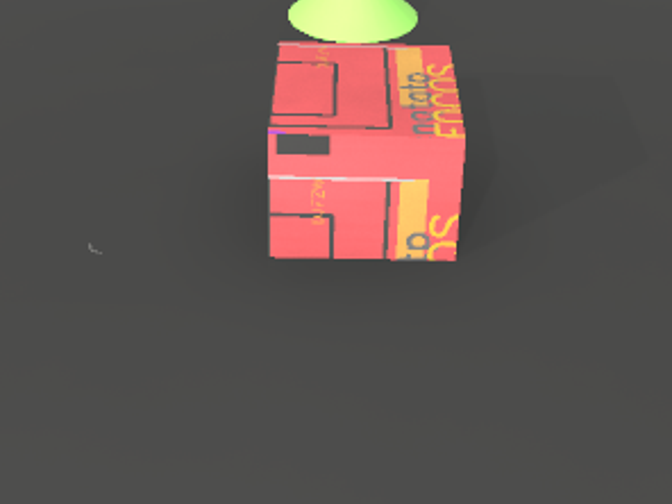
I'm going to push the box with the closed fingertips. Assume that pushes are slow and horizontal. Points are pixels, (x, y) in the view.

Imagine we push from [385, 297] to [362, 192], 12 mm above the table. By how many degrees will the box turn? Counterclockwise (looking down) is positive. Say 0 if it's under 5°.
0

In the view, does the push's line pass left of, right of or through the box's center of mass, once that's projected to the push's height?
Through it

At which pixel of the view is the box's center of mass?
[363, 146]

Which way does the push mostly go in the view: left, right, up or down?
up
